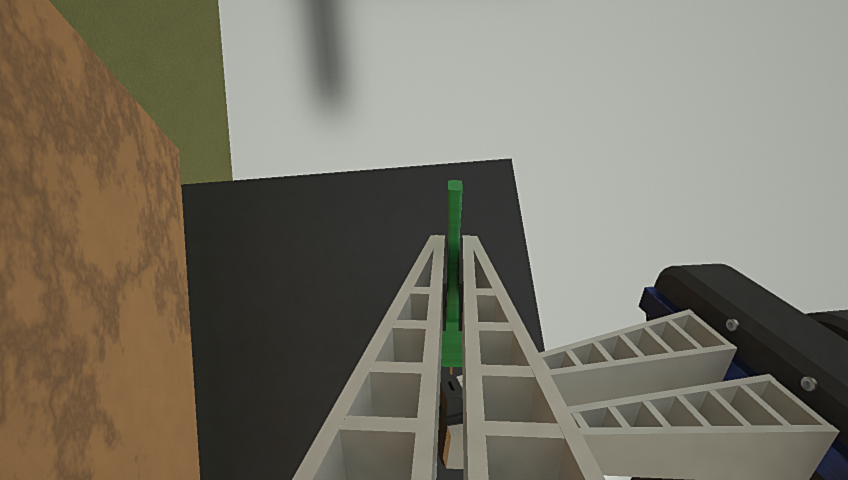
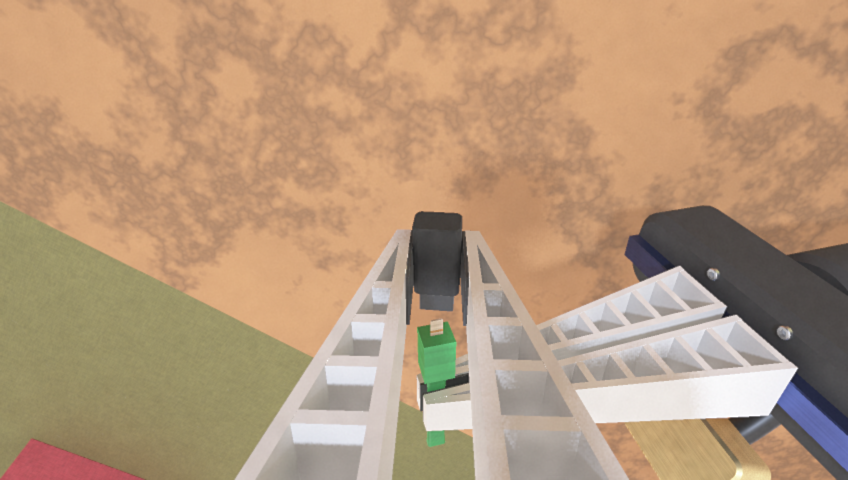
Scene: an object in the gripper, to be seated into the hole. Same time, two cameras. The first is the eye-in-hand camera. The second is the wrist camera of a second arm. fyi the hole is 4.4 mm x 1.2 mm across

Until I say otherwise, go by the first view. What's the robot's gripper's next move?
Roll the object 20° anticlockwise, as seen from its rear end. Then push it straight in.
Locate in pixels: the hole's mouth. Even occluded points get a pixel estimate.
[451, 386]
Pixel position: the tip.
[451, 370]
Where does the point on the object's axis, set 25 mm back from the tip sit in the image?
[452, 303]
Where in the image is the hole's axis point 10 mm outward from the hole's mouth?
[451, 361]
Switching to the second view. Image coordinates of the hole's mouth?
[437, 303]
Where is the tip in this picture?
[436, 319]
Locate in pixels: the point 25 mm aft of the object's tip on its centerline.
[436, 376]
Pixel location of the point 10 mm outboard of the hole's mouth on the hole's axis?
[436, 328]
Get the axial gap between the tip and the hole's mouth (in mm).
6.3
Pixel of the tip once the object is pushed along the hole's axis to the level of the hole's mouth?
[436, 303]
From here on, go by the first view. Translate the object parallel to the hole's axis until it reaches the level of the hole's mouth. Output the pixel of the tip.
[450, 385]
